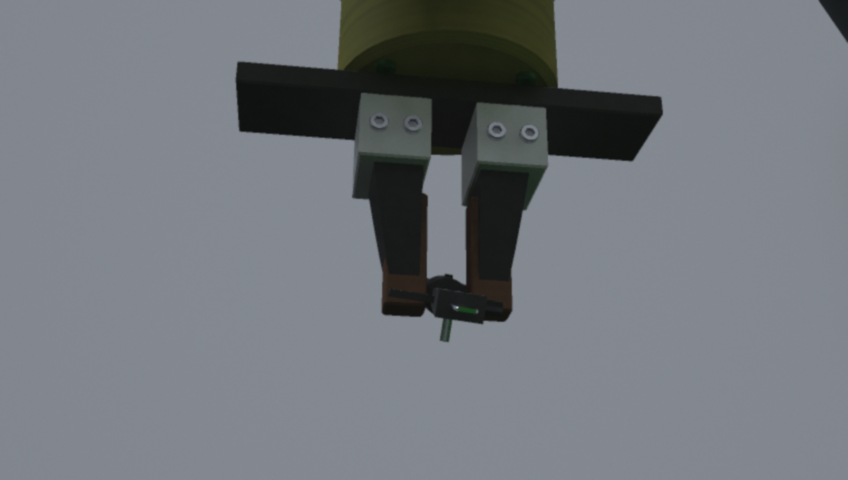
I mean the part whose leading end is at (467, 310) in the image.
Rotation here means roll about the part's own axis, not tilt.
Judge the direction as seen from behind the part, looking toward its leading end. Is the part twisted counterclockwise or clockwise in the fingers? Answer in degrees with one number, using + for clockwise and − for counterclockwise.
-5
